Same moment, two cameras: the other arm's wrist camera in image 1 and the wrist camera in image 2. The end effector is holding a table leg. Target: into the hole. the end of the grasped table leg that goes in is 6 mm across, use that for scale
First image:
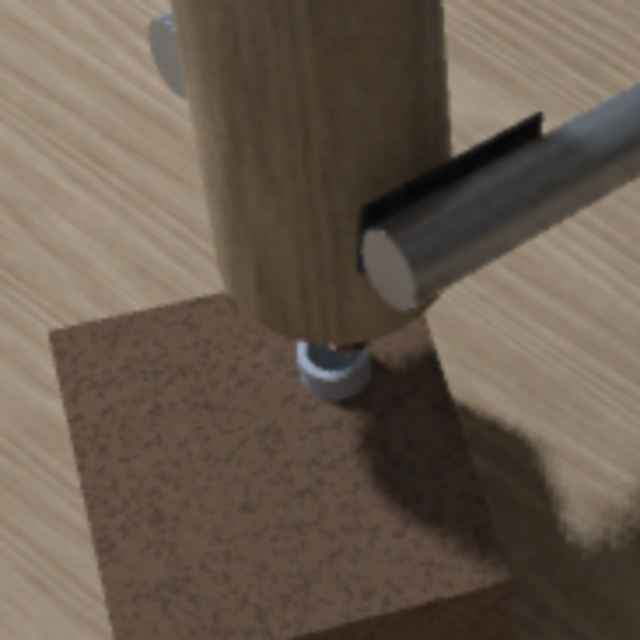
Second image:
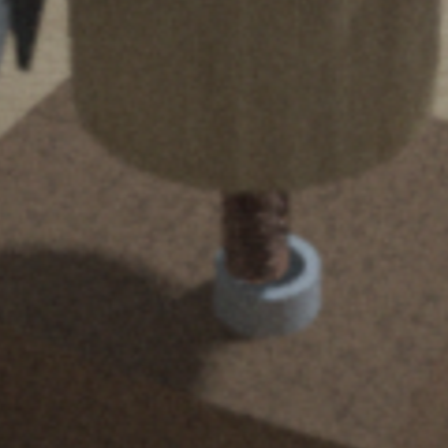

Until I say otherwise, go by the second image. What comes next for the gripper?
Move the table leg 1 mm right and 2 mm away from the camera. Then slide it straight in.
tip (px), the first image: [348, 337]
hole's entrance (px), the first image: [332, 349]
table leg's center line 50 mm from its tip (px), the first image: [318, 83]
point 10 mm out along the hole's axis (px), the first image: [326, 306]
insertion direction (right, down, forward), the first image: [-0.06, 0.50, 0.87]
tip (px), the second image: [255, 263]
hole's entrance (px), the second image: [266, 264]
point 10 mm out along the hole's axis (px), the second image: [266, 180]
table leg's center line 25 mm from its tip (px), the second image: [254, 32]
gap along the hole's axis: 2 mm
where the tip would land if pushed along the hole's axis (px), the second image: [255, 279]
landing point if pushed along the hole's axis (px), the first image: [349, 345]

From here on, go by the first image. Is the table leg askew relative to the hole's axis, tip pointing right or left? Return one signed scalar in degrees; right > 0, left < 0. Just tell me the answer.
0

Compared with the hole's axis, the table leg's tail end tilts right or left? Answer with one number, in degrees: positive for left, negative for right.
0

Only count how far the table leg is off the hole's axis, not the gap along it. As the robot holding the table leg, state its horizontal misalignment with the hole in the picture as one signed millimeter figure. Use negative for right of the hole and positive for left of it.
-2 mm
